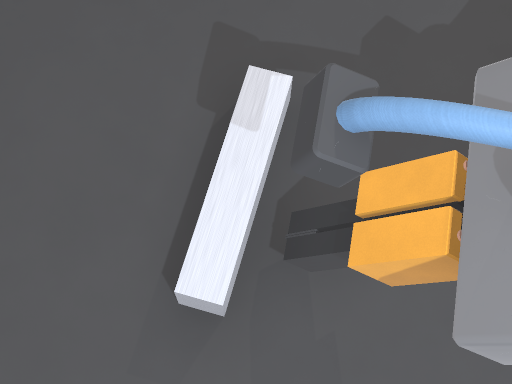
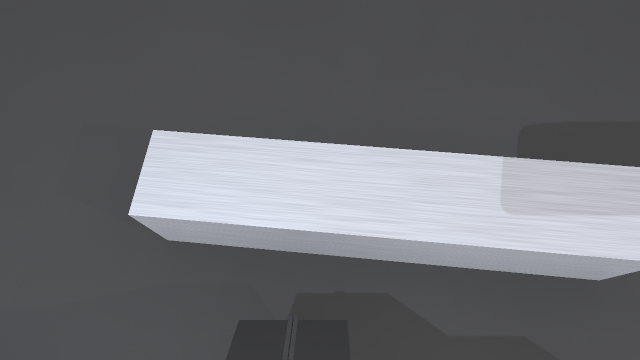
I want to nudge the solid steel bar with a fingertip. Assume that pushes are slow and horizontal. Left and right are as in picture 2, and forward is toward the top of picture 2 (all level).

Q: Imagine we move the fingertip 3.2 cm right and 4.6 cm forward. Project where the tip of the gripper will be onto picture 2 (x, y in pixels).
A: (396, 196)

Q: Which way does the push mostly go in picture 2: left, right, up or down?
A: up

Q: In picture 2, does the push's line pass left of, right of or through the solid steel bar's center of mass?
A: Through it

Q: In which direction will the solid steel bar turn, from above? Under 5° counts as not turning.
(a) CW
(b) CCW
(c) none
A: c
